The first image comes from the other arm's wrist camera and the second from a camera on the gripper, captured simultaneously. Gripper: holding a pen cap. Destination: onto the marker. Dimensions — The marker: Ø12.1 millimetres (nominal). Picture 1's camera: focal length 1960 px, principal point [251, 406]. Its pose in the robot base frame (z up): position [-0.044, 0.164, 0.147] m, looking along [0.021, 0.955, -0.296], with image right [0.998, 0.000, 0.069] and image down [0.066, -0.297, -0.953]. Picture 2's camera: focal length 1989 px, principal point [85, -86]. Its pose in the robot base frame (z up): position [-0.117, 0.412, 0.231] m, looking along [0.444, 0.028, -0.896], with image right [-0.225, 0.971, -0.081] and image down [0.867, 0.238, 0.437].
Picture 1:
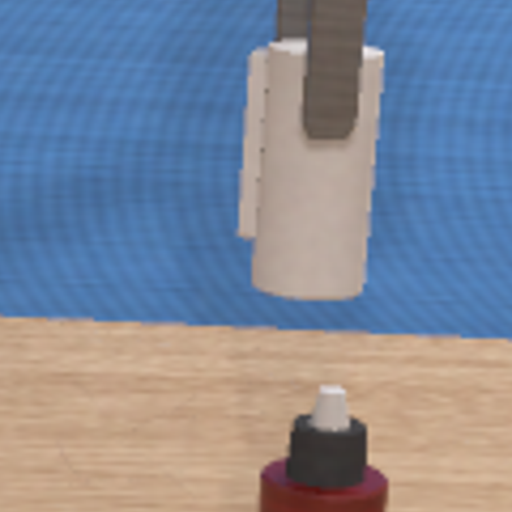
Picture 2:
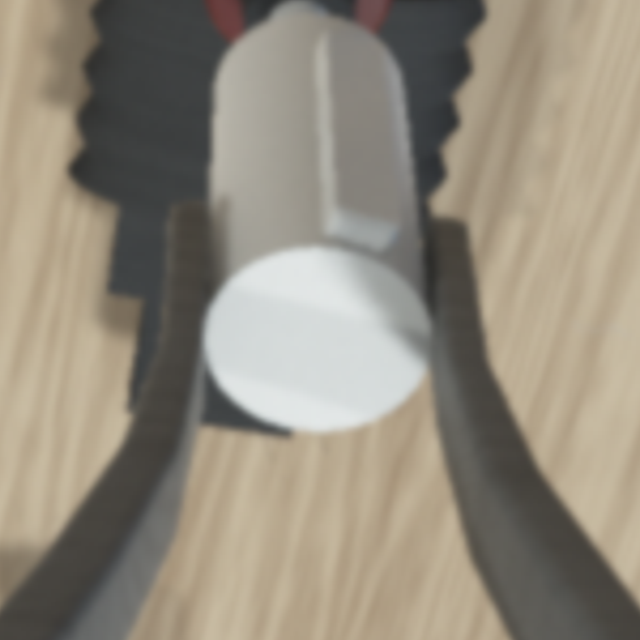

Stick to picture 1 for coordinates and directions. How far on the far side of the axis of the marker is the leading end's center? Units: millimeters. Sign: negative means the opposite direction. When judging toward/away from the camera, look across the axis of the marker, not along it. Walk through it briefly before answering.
Picture 1: leading end at [306, 286], marker at [332, 390]
Picture 2: leading end at [308, 93], marker at [300, 54]
Let g be the gap along the axis, d the offset away from picture 1's camera, and s the offset to the right in picture 1
s ≈ -5.0 mm
In picture 1 it looks 14.7 mm out along the axis: 0.96 g + 0.29 d = 14.7
In picture 2 it looks 0.6 mm across the axis (right is positive): 0.94 d - 0.35 s = 0.6
Solving: g = 15.7 mm, d = -1.2 mm
Final answer: -1.2

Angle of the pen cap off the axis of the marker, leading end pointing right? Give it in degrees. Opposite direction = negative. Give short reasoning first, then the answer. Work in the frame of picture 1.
Leading end at [306, 286]
20 mm back along its center line: [317, 151]
If it were straight, that would be at [317, 151]
The difference has a component of 0.0 px left
At about 7.06 px/mm, that's 0.0 / 7.06 = 0.0 mm
Its tail end leans asin(0.0 / 20) = 0° that way
Final answer: 0

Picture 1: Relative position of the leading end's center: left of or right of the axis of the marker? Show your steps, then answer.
Leading end at [306, 286], marker at [332, 390]
Gap along the axis ≈ 15.7 mm
Pushed straight on, it lands at [298, 389]
Its miss has a component of 33.7 px left
Scale that way ≈ 6.79 px/mm
Offset = 33.7 / 6.79 = 5.0 mm
Final answer: left

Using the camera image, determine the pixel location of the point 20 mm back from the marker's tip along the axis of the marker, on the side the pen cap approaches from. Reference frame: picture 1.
[343, 258]

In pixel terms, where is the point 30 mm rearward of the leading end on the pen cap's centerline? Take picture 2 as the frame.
[316, 303]

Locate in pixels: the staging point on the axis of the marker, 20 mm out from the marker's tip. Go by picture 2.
[303, 169]

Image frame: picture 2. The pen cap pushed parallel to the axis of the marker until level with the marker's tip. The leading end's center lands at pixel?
[305, 7]

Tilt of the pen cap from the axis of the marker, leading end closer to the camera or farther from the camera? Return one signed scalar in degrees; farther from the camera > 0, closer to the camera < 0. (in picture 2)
0

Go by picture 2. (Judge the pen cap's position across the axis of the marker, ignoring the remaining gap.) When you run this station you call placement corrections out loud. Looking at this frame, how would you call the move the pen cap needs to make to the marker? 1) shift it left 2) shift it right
1
